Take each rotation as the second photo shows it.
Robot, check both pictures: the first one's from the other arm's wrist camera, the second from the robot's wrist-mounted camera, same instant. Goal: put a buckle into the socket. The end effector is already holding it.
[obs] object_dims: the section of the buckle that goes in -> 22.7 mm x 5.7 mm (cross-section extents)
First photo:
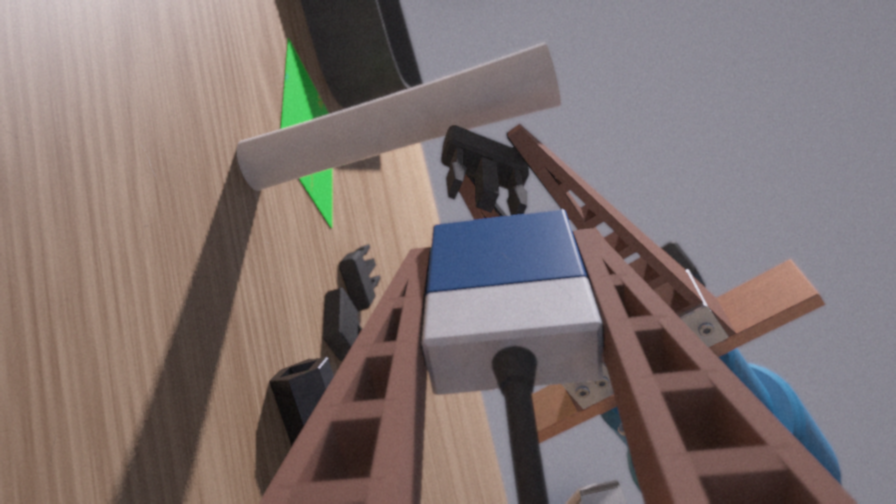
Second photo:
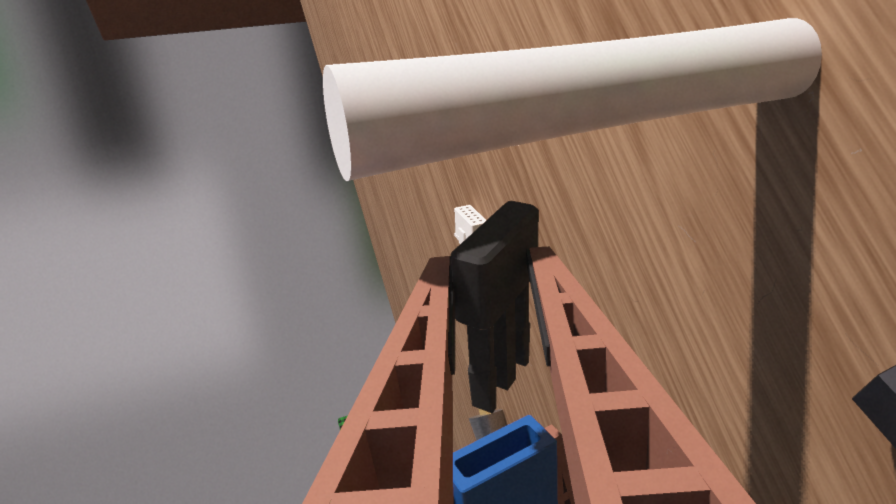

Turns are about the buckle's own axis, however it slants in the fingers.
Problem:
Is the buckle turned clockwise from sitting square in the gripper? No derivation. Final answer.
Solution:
yes
